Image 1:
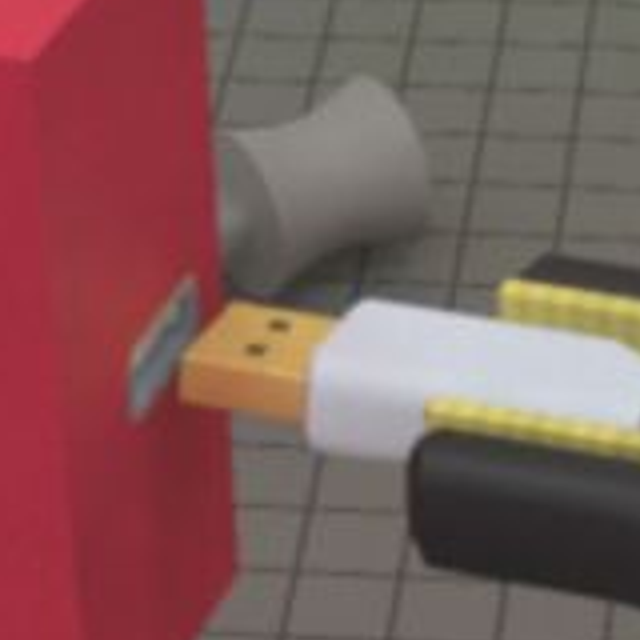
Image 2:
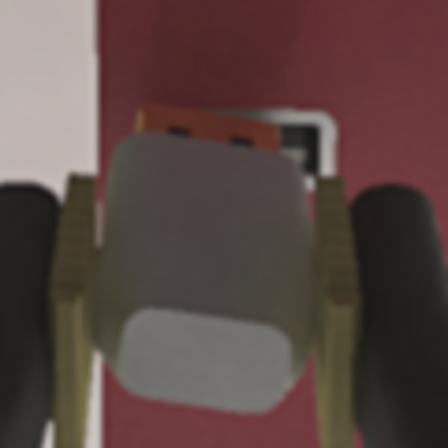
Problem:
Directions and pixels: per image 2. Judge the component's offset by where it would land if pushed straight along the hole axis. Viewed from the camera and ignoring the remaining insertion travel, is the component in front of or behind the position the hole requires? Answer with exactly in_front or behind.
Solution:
in_front

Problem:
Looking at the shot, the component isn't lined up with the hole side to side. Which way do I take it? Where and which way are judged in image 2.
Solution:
Right

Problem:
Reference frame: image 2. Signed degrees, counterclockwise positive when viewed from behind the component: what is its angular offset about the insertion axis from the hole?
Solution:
-9

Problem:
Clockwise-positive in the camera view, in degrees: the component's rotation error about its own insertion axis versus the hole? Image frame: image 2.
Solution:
9°

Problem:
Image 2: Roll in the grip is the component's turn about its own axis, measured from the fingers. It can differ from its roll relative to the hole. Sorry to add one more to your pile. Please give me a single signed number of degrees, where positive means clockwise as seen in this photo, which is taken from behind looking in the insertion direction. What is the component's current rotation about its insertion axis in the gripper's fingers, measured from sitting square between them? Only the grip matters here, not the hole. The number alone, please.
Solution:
9

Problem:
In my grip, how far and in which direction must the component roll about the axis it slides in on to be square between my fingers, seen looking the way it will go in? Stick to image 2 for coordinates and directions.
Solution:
9° counterclockwise
